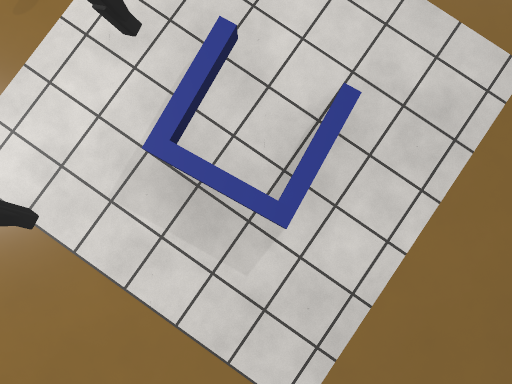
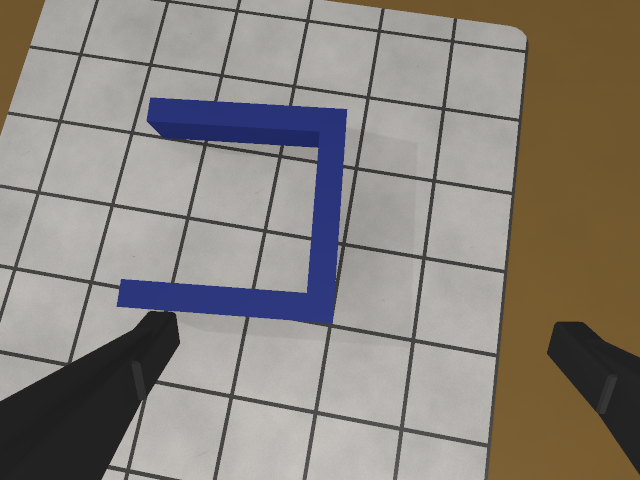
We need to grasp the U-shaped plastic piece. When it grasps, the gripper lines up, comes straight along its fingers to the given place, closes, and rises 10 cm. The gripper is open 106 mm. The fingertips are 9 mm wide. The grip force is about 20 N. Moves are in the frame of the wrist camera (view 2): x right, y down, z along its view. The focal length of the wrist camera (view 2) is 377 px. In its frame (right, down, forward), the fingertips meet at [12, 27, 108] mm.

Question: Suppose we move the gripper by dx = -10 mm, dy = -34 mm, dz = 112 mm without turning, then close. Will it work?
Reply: No.
